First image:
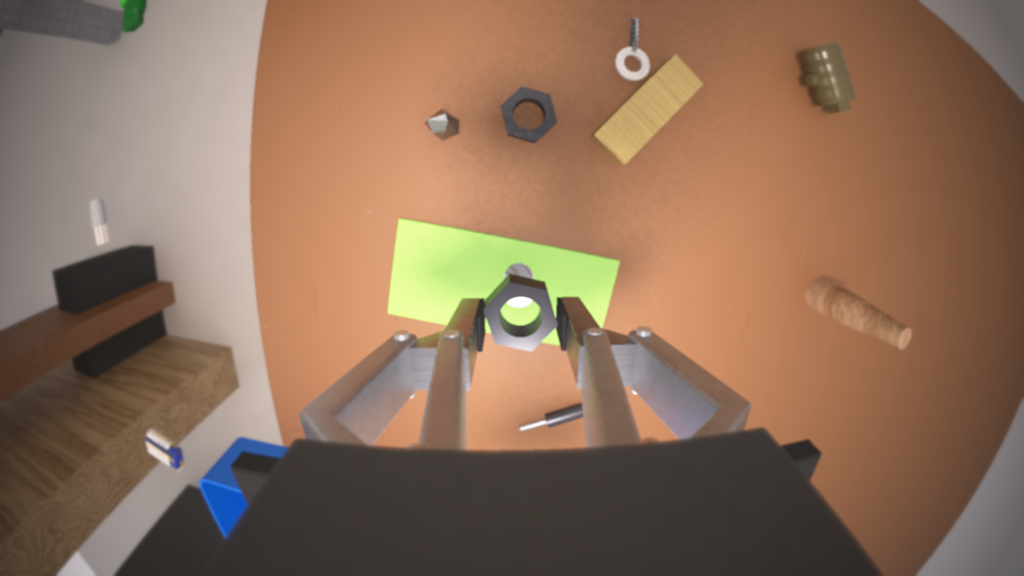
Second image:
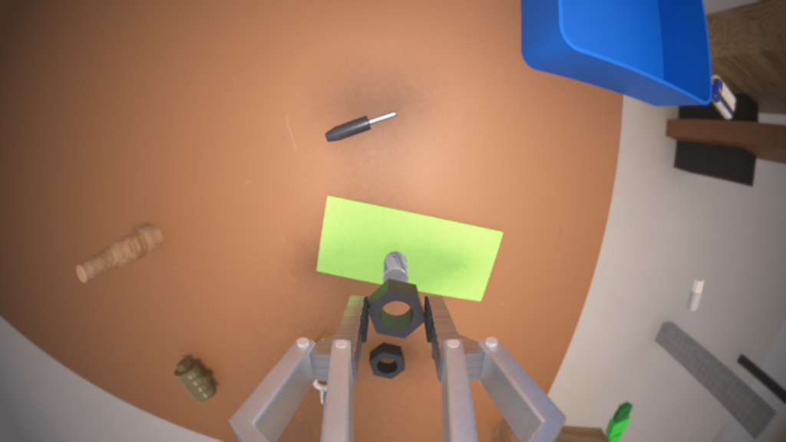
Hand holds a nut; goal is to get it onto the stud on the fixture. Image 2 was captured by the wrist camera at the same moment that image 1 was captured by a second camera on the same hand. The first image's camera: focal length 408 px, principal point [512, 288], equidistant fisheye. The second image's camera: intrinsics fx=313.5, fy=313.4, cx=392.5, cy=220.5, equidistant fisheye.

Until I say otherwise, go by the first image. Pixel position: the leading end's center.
[520, 306]
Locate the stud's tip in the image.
[519, 292]
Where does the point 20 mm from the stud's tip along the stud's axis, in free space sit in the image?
[520, 305]
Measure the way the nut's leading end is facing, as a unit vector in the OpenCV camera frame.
[0.00, -0.28, 0.96]
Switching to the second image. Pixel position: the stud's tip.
[395, 279]
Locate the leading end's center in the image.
[396, 302]
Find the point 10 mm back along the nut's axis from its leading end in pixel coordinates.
[396, 311]
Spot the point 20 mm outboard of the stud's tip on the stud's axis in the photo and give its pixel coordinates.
[395, 295]
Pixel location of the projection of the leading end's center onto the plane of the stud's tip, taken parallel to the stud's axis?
[395, 281]
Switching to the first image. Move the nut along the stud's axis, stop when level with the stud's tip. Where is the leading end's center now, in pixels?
[519, 289]
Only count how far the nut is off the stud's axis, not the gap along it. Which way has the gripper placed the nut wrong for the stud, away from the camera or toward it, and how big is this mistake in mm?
Toward the camera, 1.3 mm.
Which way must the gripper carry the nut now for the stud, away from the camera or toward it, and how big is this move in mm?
Away from the camera, 1.3 mm.
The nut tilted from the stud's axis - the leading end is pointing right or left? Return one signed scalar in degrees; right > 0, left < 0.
0
